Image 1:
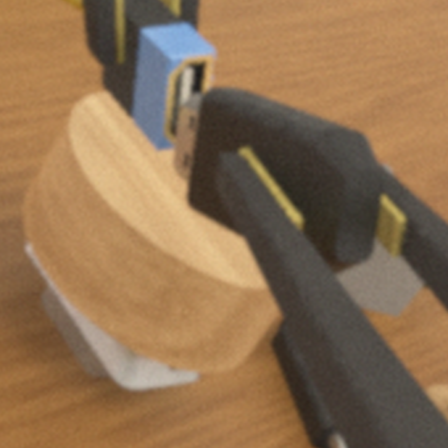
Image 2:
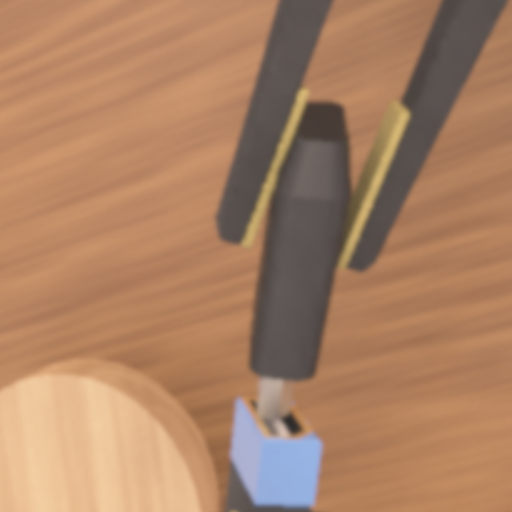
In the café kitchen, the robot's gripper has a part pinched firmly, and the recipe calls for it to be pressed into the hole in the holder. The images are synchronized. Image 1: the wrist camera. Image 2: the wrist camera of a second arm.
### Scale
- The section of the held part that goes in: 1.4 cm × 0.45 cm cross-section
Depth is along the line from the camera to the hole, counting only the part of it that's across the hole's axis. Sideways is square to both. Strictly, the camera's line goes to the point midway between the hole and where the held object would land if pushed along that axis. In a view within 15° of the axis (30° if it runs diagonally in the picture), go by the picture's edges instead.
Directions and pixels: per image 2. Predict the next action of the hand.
Swing the part's rear end 3° left and 17° to the far side, pivoting on its leading end. Turn it 12° counterclockwise, as seen from its rear end. Shift the part 0.9 mm right and 4.8 mm to the near side. Then guide it straight in.
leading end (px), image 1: (188,135)
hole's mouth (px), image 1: (187,102)
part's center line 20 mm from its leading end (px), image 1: (257,168)
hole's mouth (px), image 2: (277,417)
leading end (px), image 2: (274,392)
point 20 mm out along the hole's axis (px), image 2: (293,285)
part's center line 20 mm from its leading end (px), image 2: (293,278)
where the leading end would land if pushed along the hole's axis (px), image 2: (272,406)
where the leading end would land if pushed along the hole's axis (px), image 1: (182,129)
